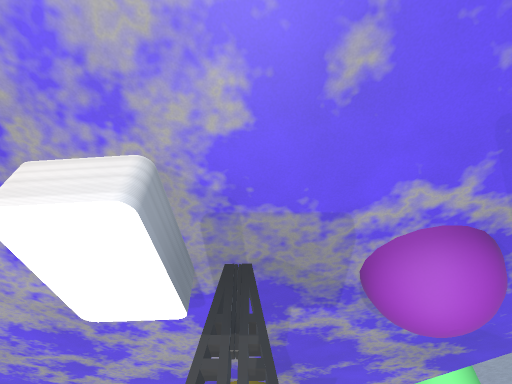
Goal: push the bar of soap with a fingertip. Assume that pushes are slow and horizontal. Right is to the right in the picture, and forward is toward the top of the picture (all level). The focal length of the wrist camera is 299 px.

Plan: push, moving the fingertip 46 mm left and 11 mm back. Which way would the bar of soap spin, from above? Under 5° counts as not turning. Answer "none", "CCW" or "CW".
CW

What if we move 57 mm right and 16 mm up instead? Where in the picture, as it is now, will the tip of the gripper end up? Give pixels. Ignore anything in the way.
(367, 300)

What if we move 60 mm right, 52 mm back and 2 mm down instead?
(342, 314)

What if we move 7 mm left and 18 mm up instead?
(220, 305)
